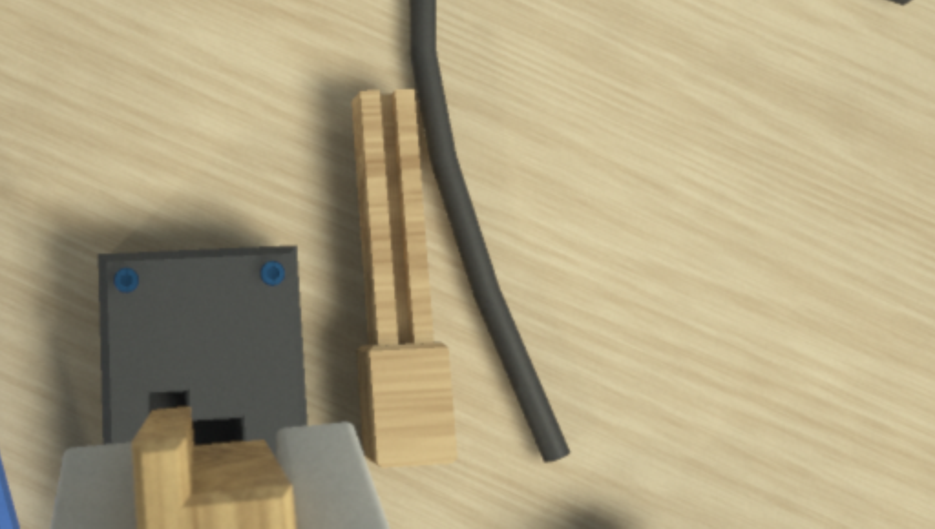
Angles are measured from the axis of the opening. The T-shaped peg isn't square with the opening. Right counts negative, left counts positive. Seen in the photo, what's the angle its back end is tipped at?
2°
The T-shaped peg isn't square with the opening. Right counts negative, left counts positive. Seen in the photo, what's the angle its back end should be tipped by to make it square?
-2°
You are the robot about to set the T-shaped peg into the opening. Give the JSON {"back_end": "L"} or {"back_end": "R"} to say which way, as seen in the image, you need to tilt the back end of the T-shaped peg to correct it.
{"back_end": "R"}
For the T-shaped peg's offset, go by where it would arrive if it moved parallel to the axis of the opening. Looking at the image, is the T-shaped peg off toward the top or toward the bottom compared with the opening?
It's off toward the top of the image.
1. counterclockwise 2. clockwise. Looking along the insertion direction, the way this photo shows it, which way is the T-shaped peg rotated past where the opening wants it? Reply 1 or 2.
1
